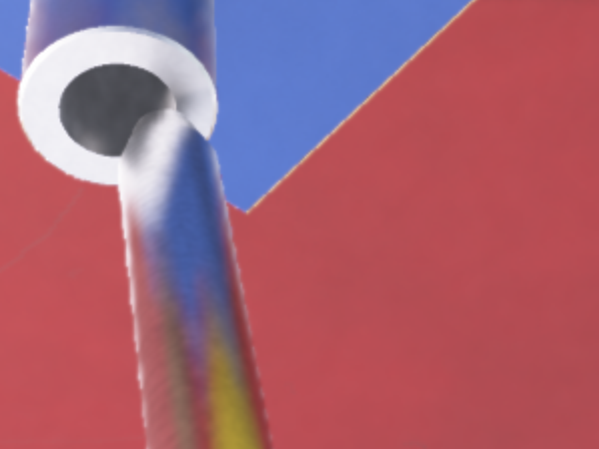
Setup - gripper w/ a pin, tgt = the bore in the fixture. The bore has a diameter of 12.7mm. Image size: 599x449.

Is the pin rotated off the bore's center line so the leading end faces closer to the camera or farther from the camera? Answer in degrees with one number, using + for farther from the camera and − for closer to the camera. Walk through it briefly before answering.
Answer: If it were straight, the pin would be seen about 38° from end-on
It's seen about 36° from end-on
Its rear end leans 38 - 36 = 2° closer to the camera, so its leading end points farther from the camera
Answer: 2

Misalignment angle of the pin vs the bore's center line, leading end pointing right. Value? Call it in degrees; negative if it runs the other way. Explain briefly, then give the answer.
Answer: Leading end at [162, 133]
30 mm back along its center line: [191, 327]
If it were straight, that would be at [160, 338]
The difference has a component of 30.3 px right
At about 10.99 px/mm, that's 30.3 / 10.99 = 2.8 mm
Its rear end leans asin(2.8 / 30) = 5° that way, so its leading end points left
Answer: -5

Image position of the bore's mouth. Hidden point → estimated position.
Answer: [117, 111]

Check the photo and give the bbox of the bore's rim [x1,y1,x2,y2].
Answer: [58, 63, 176, 157]

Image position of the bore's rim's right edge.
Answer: [176, 113]

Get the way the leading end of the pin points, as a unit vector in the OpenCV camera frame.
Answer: [-0.06, -0.66, 0.75]

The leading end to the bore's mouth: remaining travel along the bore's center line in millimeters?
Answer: 2.7 mm

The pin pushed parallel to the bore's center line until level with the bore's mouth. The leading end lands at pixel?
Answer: [162, 117]

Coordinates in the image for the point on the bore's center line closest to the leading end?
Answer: [116, 127]
